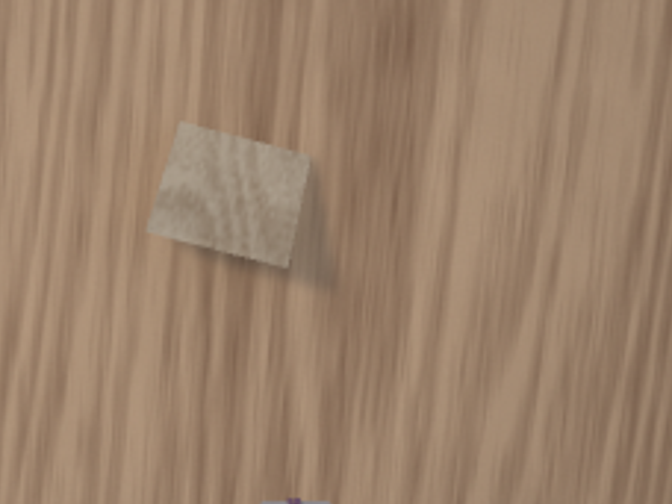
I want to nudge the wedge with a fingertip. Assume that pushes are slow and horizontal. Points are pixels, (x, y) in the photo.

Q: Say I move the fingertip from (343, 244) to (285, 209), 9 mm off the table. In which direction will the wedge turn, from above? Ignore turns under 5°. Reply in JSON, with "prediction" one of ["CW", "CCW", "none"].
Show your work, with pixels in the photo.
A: In the photo, it goes mostly left.
The center of mass is at (228, 207).
The push's line passes above the center of mass.
Pushing left, above the center of mass, turns it counterclockwise.
Answer: {"prediction": "CCW"}
